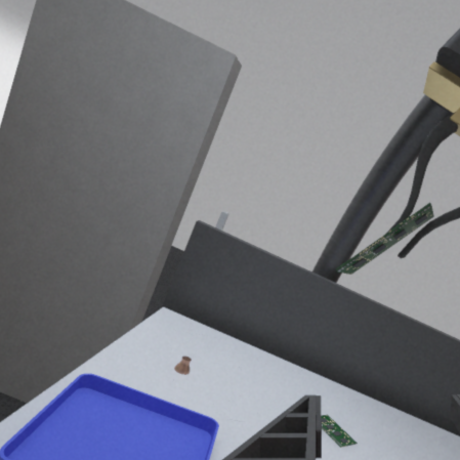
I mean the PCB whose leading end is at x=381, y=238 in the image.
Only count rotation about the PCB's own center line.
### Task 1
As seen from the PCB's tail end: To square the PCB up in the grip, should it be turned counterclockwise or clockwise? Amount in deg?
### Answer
Clockwise, 17°
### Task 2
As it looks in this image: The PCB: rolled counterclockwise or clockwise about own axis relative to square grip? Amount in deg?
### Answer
Clockwise, 17°
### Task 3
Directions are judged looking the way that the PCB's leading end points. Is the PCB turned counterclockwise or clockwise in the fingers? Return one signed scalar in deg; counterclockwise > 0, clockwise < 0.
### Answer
17
